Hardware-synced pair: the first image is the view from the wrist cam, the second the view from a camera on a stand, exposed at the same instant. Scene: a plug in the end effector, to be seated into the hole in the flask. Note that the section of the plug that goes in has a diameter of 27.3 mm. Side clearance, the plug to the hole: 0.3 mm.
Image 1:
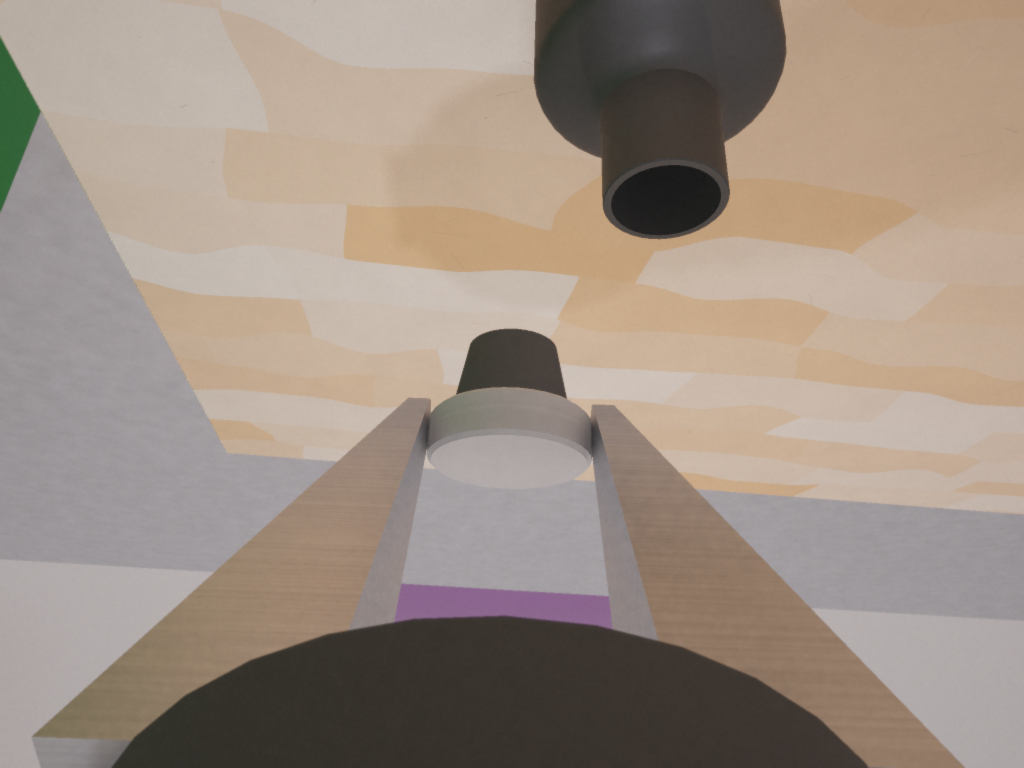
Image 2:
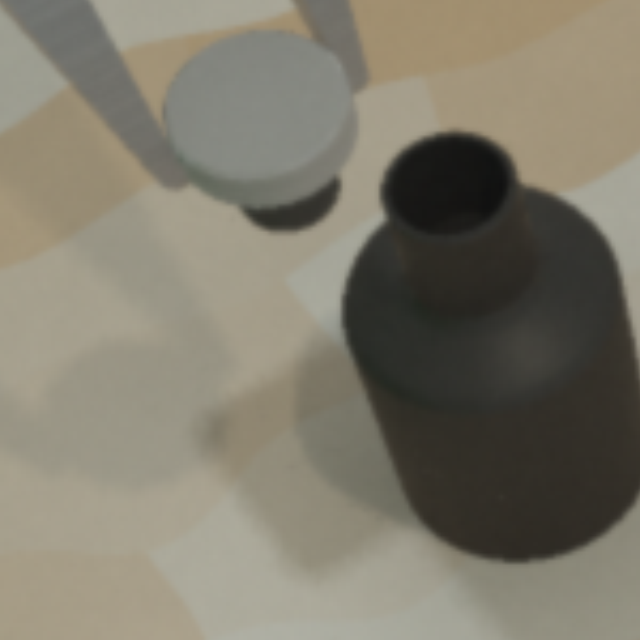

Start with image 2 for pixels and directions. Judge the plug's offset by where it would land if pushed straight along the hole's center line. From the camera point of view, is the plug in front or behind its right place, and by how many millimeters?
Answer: In front, 20.3 mm
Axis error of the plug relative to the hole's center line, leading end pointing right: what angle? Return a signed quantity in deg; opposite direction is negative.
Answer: 0
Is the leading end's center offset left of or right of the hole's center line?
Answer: Left
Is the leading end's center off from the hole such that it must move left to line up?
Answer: No
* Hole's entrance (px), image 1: (665, 202)
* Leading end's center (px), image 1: (513, 350)
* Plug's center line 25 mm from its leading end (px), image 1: (509, 444)
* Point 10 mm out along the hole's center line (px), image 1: (667, 233)
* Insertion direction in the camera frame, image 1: [0.03, -0.90, 0.44]
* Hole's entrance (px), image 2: (449, 186)
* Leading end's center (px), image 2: (289, 191)
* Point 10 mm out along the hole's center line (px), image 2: (441, 158)
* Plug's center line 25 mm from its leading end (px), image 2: (260, 116)
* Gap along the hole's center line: 39.1 mm
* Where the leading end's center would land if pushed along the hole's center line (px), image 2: (330, 297)
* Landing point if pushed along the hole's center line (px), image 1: (517, 222)
